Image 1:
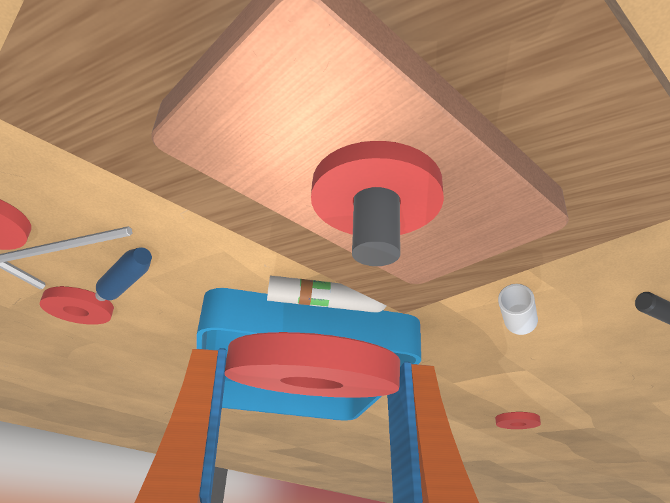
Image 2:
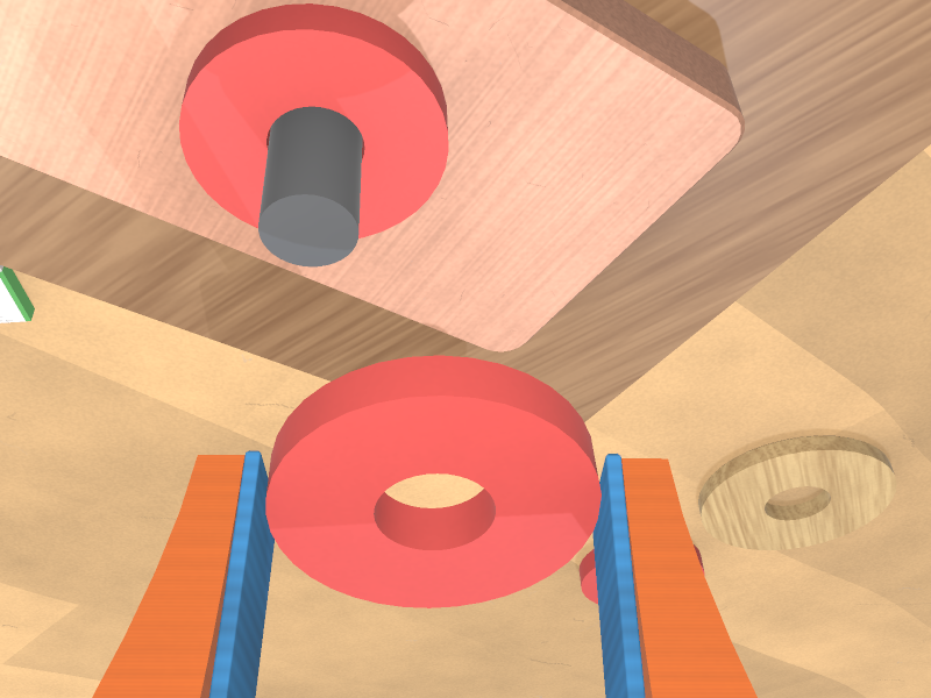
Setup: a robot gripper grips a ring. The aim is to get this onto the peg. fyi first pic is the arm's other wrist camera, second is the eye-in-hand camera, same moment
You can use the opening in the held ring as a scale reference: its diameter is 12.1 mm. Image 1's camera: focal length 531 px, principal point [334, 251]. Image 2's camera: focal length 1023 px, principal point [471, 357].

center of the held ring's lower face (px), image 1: [314, 354]
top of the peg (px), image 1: [376, 254]
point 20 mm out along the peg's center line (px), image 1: [375, 333]
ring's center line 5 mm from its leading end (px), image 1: [312, 380]
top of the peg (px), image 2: [308, 232]
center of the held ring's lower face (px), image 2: [433, 471]
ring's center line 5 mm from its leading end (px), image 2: [434, 509]
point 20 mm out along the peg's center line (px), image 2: [297, 367]
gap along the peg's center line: 28.7 mm
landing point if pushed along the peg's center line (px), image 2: [429, 271]
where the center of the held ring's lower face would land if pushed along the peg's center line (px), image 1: [323, 231]
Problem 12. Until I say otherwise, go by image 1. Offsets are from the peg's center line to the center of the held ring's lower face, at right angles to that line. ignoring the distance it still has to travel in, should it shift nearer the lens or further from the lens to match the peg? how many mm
further from the lens, 9.2 mm
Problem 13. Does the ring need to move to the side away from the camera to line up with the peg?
Yes
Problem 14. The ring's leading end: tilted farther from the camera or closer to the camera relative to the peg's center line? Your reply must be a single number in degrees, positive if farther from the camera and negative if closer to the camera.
-8
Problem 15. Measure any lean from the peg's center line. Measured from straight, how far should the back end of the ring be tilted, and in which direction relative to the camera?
8°, toward the camera
